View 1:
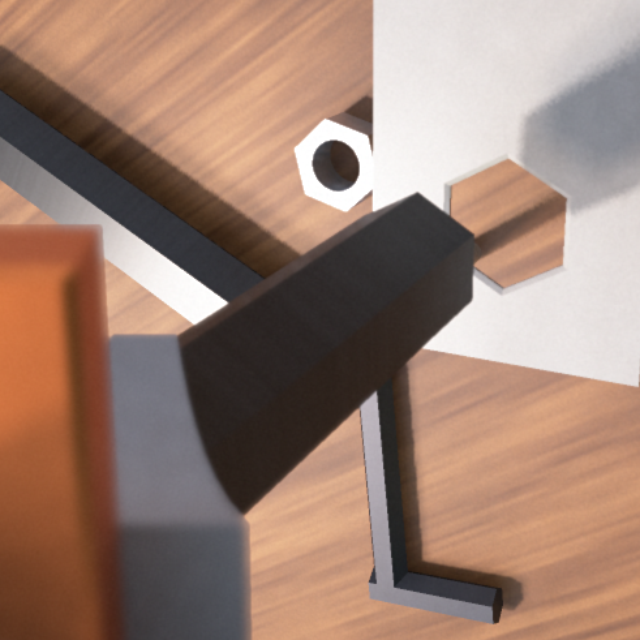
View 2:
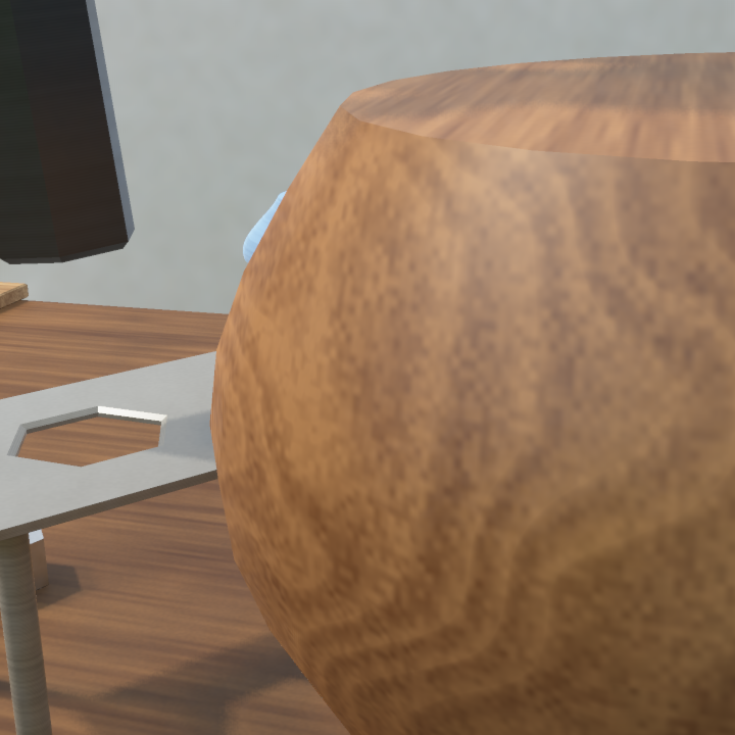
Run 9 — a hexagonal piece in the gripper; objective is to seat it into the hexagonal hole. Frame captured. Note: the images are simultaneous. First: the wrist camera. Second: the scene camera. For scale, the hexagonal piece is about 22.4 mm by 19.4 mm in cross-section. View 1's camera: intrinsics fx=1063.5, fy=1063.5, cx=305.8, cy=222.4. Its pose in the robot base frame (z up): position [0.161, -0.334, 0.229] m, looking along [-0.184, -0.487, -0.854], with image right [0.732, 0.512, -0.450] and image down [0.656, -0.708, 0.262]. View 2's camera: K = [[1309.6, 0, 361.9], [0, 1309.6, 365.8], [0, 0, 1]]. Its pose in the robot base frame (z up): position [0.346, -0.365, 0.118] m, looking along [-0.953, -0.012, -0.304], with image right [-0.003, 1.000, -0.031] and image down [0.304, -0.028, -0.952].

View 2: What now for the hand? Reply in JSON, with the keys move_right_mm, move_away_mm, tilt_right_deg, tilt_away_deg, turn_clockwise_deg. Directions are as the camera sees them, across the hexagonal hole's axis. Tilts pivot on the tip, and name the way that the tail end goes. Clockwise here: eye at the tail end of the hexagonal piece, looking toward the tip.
{"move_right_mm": 0.1, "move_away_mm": -6.1, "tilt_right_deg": 5, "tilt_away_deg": -3, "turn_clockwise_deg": -1}
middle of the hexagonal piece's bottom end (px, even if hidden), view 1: [420, 255]
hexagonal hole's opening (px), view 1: [504, 225]
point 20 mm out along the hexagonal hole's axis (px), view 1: [469, 257]
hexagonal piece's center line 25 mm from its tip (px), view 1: [345, 313]
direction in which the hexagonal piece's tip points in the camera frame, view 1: [0.52, -0.31, 0.80]
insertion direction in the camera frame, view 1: [0.45, -0.26, 0.85]
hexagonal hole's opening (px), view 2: [90, 434]
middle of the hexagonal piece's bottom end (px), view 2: [70, 250]
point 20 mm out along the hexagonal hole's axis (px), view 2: [77, 312]
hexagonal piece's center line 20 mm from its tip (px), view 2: [46, 121]
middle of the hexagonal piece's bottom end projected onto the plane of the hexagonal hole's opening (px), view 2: [88, 422]
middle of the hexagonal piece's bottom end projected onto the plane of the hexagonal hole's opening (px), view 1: [475, 210]
